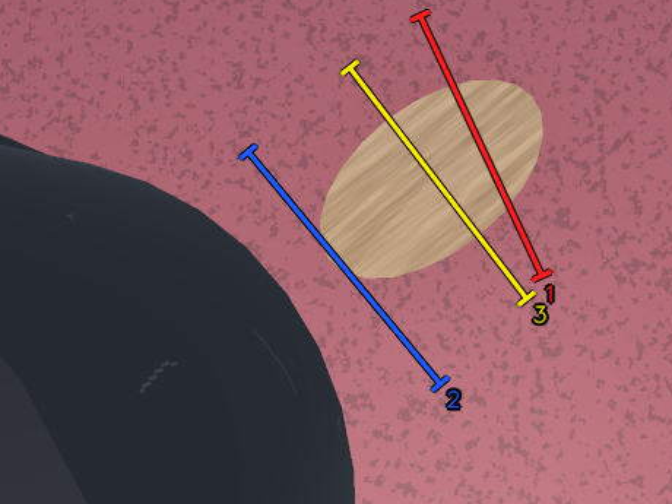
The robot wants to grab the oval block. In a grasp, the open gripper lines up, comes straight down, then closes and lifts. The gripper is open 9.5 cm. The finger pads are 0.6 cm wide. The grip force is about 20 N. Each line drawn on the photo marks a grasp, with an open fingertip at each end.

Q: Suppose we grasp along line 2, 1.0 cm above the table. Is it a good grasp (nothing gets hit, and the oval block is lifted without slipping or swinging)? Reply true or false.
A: false
